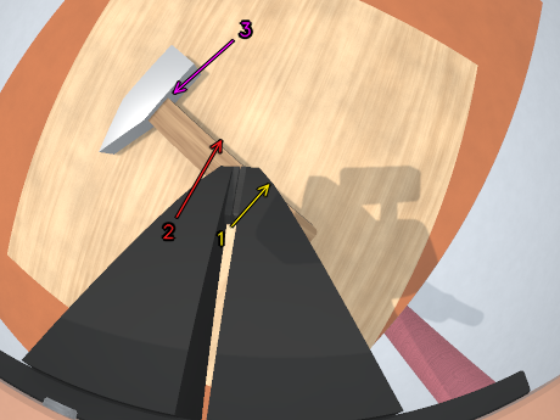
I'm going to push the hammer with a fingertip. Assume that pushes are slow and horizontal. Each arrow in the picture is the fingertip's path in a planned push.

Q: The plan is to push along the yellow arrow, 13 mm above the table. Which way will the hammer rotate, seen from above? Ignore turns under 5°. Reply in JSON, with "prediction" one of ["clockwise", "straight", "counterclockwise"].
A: {"prediction": "counterclockwise"}
